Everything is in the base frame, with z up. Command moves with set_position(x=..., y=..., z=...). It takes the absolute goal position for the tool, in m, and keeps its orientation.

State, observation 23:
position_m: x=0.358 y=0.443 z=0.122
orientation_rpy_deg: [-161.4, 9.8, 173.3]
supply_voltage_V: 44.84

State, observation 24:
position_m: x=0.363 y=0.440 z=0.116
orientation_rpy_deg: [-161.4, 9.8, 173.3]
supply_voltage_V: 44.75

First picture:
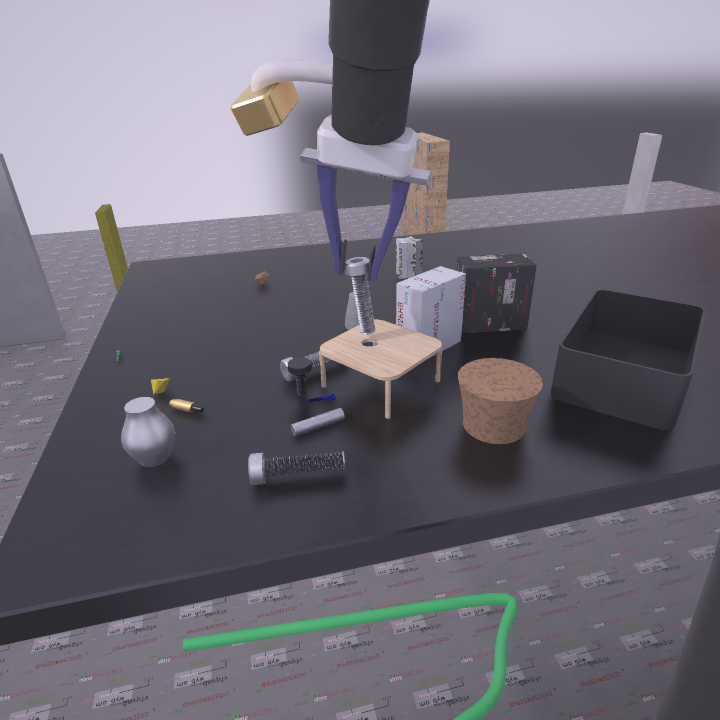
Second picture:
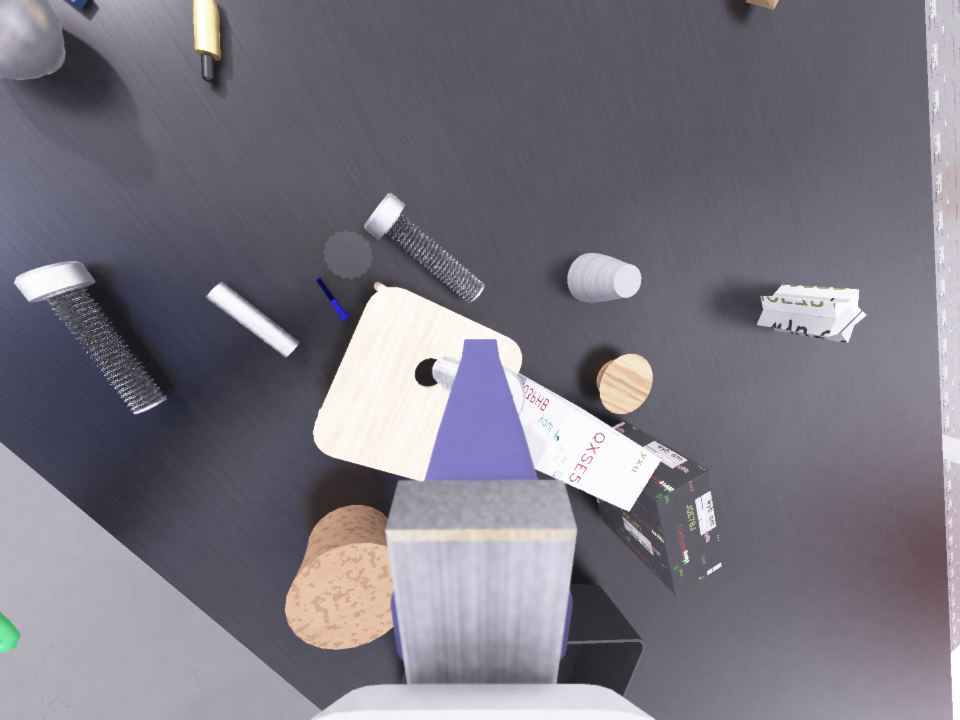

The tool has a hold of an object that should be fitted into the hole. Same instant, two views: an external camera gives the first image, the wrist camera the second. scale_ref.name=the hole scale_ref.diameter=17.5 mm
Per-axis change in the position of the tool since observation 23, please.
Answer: x=0.005 y=-0.003 z=-0.006
